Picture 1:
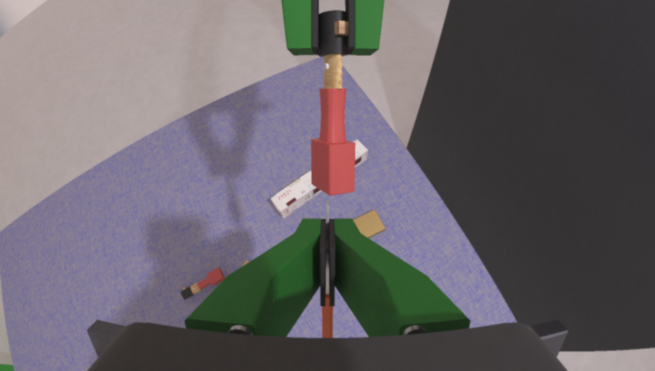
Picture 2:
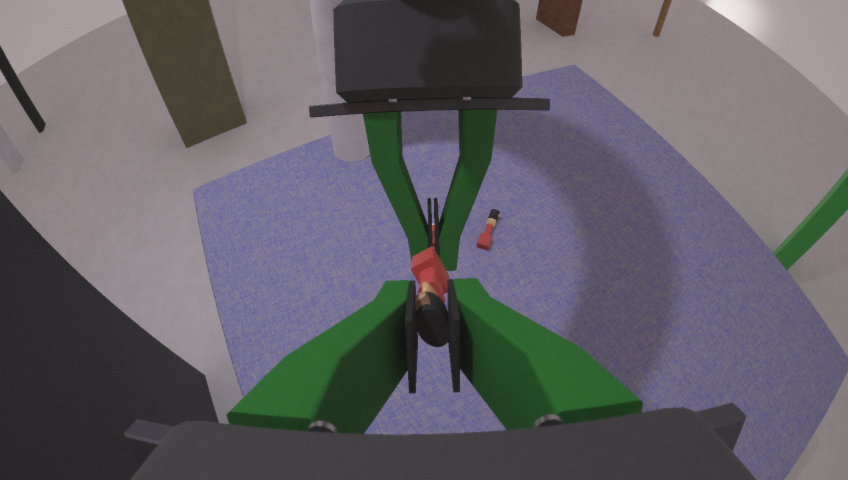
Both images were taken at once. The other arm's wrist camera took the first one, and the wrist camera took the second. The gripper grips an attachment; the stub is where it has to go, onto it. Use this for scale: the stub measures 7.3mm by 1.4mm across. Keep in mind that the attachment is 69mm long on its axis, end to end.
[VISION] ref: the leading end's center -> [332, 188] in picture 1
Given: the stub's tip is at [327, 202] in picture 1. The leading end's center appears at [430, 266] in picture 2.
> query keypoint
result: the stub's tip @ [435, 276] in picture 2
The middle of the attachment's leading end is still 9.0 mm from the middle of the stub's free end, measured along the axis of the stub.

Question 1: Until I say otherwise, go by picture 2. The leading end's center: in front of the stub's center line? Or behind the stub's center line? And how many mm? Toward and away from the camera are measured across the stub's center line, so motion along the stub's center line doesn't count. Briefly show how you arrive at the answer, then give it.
Picture 2: leading end at [430, 266], stub at [435, 276]
Picture 1: leading end at [332, 188], stub at [327, 202]
Let g be the gap along the axis, d the offset away from picture 2's camera, and s the offset to the right in picture 2
s ≈ -1.8 mm
In picture 2 it looks -4.7 mm out along the axis: 0.31 g + 0.95 d + 0.01 s = -4.7
In picture 1 it looks 5.8 mm out along the axis: 0.94 g + 0.34 d - 0.01 s = 5.8
Solving: g = 9.0 mm, d = -7.9 mm
Answer: In front, 7.9 mm
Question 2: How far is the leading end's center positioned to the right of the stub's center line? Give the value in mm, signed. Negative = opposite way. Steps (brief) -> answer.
Leading end at [430, 266], stub at [435, 276]
Gap along the axis ≈ 9.0 mm
Pushed straight on, it lands at [430, 261]
Its miss has a component of 3.6 px to the left
Scale that way ≈ 2.02 px/mm
Offset = 3.6 / 2.02 = 1.8 mm
Answer: -1.8
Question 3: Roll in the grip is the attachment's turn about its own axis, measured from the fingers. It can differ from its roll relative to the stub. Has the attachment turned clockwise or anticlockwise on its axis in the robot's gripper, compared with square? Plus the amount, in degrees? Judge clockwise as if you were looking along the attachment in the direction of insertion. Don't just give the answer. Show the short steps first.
Across its leading end, its midline runs from [420, 272] to [441, 261]
Square in the fingers, that would run from [419, 267] to [442, 266]
So it's rolled about 27° anticlockwise
Answer: Anticlockwise, 27°
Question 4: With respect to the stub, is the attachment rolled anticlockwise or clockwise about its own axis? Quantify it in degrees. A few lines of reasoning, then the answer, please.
Across its leading end, its midline runs from [420, 272] to [441, 261]
Matched to the stub, that would run from [419, 267] to [442, 266]
So it's rolled about 27° anticlockwise
Answer: Anticlockwise, 27°
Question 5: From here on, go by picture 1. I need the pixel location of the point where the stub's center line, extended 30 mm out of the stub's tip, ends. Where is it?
[327, 133]
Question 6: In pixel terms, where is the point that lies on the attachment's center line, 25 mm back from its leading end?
[332, 125]
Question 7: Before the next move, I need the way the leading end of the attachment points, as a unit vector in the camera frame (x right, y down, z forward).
[0.00, 0.96, 0.29]
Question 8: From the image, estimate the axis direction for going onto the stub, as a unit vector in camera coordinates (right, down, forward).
[0.00, 0.96, 0.29]
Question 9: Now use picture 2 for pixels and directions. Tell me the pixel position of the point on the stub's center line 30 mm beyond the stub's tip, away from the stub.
[436, 297]
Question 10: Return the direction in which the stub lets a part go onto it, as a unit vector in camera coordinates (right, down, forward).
[0.01, -0.23, 0.97]
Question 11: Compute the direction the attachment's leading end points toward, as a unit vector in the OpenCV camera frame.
[0.01, -0.23, 0.97]
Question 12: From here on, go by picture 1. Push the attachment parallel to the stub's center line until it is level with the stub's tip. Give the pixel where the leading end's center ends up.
[332, 208]
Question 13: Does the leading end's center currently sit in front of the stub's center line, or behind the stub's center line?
In front
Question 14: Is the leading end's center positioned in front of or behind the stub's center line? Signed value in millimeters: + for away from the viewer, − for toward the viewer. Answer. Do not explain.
-7.8
